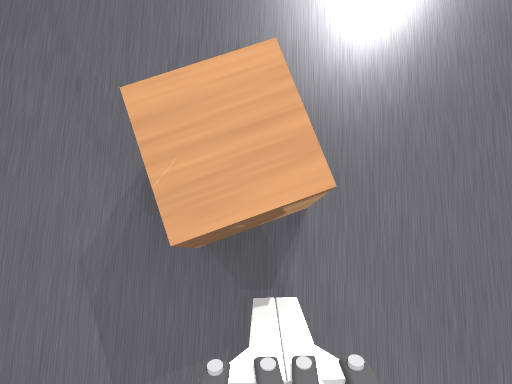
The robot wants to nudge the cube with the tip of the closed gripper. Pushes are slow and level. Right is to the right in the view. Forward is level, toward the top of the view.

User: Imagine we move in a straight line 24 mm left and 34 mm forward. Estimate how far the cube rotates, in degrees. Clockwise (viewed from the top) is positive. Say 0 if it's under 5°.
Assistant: 17
